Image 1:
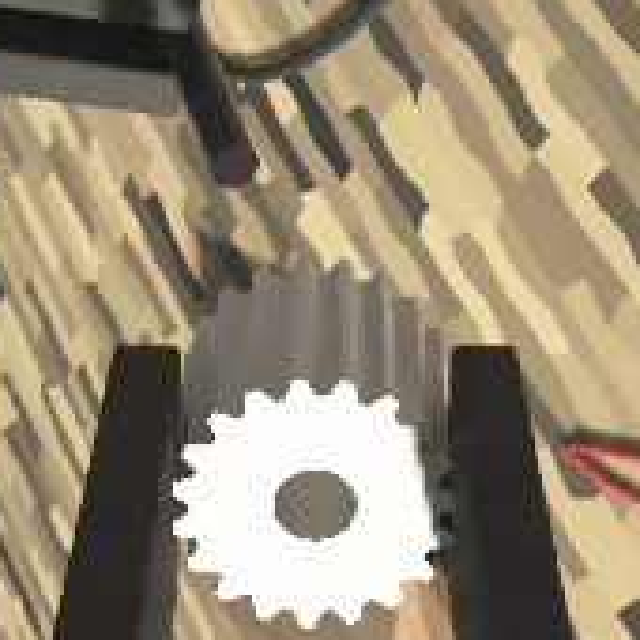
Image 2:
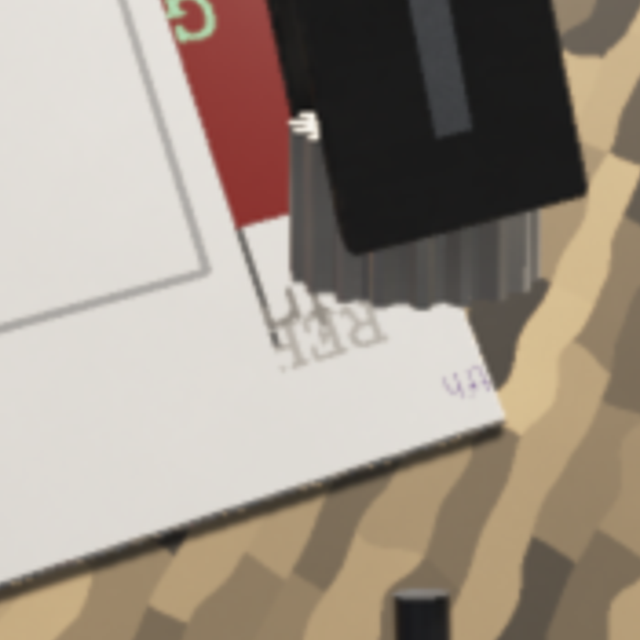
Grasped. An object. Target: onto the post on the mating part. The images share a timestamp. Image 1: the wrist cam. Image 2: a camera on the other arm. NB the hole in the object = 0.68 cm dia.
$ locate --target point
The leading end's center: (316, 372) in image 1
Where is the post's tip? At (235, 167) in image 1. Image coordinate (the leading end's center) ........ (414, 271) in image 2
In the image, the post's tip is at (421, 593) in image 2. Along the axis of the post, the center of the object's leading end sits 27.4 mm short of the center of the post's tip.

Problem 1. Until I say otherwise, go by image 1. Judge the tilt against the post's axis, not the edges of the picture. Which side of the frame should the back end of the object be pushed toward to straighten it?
Right
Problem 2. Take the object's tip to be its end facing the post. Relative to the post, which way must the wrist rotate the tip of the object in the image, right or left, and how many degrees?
Left, 16.2 degrees
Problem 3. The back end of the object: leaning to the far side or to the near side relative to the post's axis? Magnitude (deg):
near side, 7.2 degrees
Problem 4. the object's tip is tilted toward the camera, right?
no
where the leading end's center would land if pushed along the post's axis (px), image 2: (422, 593)
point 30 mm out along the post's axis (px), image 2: (413, 242)
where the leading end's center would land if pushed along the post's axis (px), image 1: (235, 167)
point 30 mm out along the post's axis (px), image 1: (325, 395)
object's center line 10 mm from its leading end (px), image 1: (315, 467)
